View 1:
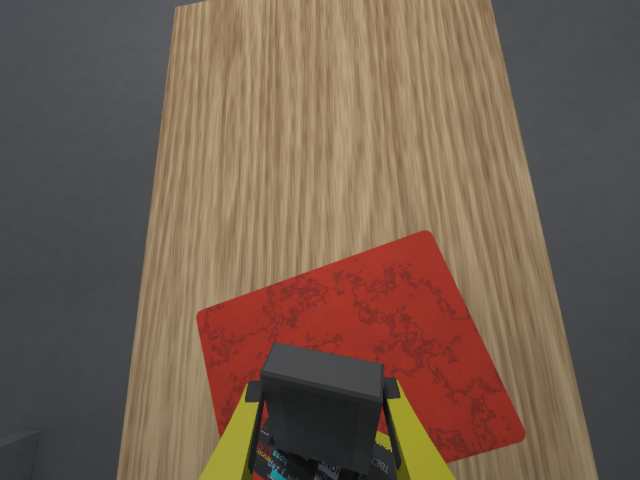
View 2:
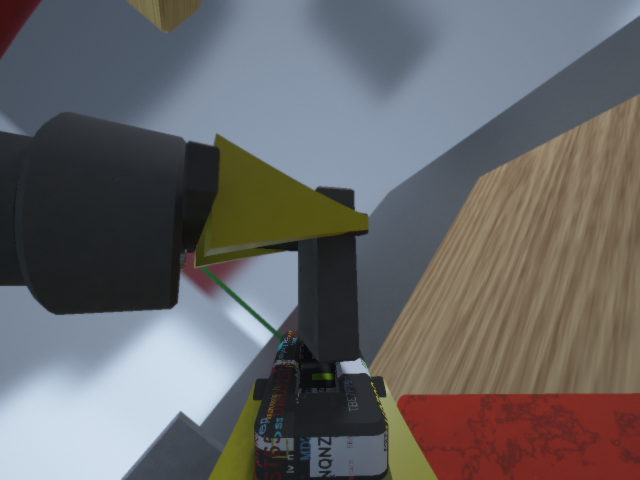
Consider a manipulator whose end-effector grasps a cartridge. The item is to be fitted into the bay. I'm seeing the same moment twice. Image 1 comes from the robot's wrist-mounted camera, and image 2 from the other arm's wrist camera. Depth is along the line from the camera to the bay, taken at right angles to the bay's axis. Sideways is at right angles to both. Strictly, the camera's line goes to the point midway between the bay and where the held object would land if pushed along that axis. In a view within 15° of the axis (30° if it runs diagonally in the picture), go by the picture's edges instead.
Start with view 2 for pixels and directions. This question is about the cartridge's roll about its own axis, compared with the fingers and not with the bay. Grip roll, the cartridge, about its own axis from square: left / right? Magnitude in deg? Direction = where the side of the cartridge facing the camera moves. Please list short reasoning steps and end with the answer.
Across its leading end, its midline runs from (308,348) to (337,346)
Square in the fingers, that would run from (309,349) to (335,345)
So it's rolled about 15° left
So: left, 15°
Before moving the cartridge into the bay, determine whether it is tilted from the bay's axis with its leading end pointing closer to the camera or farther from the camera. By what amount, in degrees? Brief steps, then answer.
If it were straight, the cartridge would be seen about 66° from end-on
It's seen about 76° from end-on
Its rear end leans 76 - 66 = 10° farther from the camera, so its leading end points closer to the camera
So: closer, 10°
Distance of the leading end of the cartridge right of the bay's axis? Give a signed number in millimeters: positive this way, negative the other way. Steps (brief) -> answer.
Leading end at (323,347), bay at (316,356)
Gap along the axis ≈ 4.5 mm
Pushed straight in, it lands at (323,356)
Its miss has a component of 6.3 px right
Scale that way ≈ 2.22 px/mm
Offset = 6.3 / 2.22 = 2.8 mm
So: 2.8
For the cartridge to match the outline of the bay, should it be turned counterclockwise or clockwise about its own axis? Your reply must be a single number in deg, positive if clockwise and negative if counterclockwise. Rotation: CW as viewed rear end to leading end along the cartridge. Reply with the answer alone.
13
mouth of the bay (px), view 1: (319,452)
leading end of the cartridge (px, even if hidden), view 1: (323,444)
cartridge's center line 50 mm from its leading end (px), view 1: (322,390)
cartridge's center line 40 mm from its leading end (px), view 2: (322,258)
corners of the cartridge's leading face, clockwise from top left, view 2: (300,337), (324,336), (355,360), (320,363)
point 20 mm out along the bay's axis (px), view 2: (316,313)
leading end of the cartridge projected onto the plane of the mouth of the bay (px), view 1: (321,447)
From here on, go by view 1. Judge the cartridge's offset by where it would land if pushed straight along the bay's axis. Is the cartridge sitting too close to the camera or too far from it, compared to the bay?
Too far
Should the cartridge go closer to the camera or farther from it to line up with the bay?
Closer
